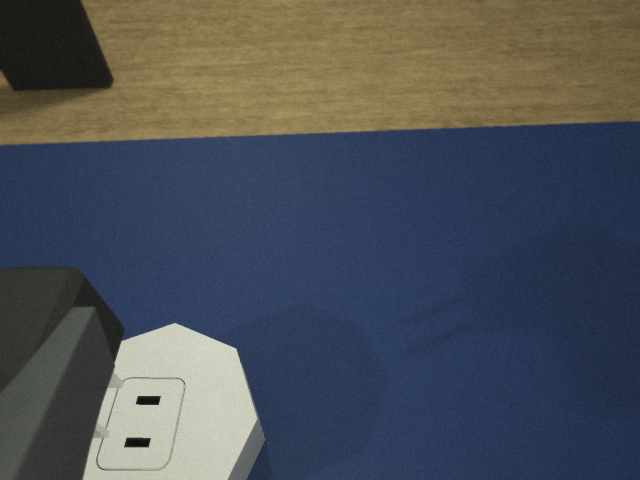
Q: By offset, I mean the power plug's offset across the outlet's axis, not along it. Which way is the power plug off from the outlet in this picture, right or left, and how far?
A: Left, 1 mm
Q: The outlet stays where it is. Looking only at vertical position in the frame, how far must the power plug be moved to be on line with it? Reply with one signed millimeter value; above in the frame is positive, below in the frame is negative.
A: +4 mm
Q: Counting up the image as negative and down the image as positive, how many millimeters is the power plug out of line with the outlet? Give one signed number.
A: +4 mm
